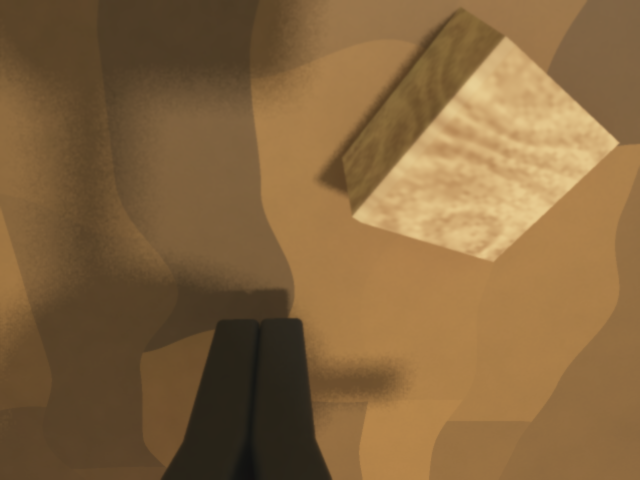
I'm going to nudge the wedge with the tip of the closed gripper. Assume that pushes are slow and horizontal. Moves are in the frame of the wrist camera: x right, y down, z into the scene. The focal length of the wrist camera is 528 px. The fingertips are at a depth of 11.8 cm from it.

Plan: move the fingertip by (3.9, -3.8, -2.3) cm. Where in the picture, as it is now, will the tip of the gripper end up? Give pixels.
(463, 175)

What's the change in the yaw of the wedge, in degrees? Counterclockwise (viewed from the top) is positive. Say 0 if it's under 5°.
0
